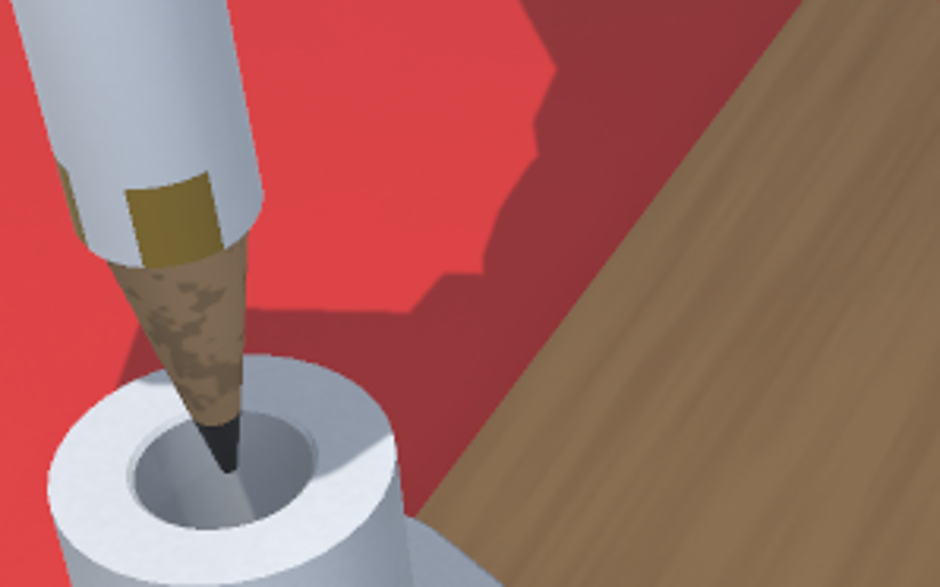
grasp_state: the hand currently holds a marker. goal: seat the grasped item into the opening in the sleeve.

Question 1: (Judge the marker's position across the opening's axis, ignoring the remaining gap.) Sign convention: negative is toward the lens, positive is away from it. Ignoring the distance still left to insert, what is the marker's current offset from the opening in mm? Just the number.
-0.7
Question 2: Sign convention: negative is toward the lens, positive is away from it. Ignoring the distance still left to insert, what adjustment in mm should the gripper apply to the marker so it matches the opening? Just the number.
0.7
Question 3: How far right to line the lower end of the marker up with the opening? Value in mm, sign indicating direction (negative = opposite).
-0.4
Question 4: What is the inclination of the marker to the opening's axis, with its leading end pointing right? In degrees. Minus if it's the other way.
+1.2
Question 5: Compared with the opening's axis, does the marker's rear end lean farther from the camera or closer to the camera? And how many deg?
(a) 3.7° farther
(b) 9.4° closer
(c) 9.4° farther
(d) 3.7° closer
d
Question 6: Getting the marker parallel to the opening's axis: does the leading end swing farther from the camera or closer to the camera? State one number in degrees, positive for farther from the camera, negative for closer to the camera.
-3.7
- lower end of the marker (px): (229, 467)
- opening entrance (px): (222, 464)
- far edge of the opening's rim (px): (211, 408)
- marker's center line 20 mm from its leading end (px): (176, 243)
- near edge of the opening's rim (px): (234, 523)
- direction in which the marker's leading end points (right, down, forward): [0.03, 0.66, 0.75]
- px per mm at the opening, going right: 14.7
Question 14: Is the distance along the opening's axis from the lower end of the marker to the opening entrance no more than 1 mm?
yes
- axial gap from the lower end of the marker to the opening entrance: 0.2 mm
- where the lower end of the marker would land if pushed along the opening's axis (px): (229, 469)
